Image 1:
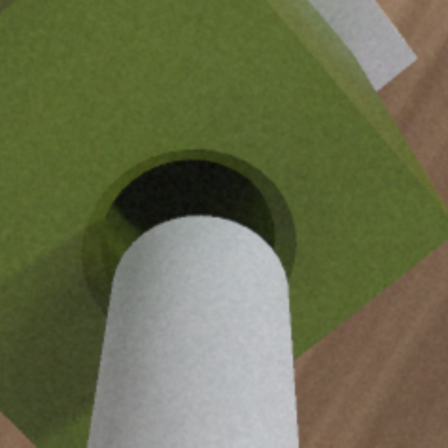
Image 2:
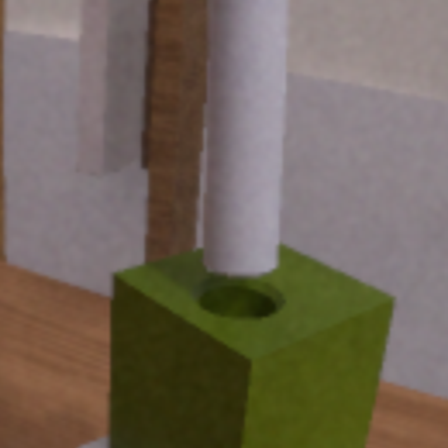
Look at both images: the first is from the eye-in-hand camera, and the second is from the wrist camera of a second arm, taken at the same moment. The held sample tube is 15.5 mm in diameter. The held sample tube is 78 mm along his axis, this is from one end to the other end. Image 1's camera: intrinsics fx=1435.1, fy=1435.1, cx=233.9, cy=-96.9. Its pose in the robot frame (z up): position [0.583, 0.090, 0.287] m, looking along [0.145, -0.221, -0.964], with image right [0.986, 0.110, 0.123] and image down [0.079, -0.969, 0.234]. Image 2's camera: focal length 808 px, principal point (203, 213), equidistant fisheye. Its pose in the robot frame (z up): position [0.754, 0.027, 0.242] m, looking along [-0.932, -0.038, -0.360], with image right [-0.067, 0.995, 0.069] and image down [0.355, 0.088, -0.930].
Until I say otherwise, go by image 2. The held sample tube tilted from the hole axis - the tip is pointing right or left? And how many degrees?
3° right

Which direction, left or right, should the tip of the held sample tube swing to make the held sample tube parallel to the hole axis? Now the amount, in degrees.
3° left
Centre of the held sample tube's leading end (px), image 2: (239, 267)
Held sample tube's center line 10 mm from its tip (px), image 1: (197, 354)
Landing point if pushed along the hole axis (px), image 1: (192, 252)
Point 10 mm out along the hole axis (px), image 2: (242, 253)

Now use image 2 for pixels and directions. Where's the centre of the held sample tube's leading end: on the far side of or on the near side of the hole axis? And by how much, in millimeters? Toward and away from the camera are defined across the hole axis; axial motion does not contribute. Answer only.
0.3 mm to the near side

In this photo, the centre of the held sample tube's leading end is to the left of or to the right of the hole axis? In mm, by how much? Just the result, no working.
0.3 mm left
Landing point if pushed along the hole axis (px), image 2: (236, 297)
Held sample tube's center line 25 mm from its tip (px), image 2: (244, 147)
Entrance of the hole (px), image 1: (189, 249)
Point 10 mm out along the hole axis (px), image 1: (200, 303)

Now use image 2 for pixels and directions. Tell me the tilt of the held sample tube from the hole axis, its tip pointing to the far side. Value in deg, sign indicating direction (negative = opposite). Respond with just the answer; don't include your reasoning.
-7

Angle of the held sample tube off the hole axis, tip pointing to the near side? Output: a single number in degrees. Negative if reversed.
+7
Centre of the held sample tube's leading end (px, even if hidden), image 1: (200, 289)
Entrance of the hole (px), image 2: (238, 296)
